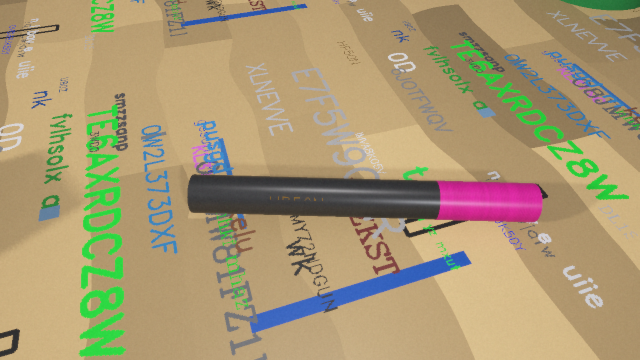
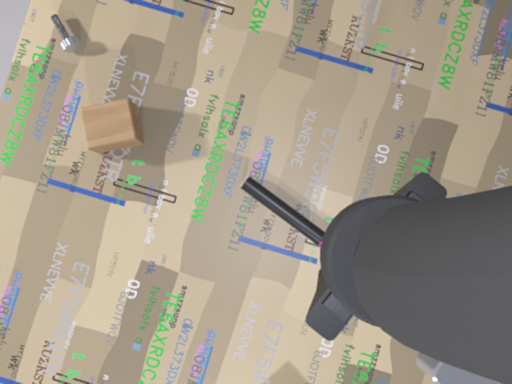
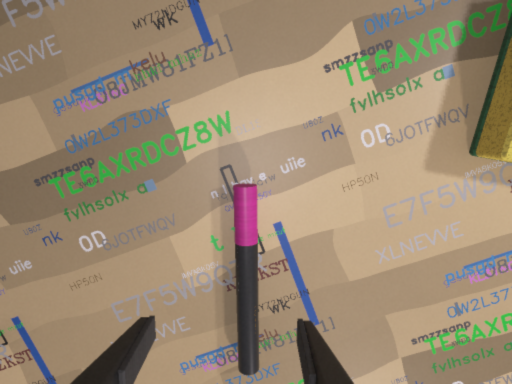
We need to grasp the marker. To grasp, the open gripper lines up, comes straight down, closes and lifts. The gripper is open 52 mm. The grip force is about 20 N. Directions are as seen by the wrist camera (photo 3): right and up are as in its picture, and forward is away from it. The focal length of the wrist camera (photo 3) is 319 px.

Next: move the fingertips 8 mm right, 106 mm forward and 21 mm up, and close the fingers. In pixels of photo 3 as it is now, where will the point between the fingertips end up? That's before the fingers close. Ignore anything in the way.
[251, 233]

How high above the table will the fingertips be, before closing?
6 mm

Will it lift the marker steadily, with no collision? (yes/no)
yes
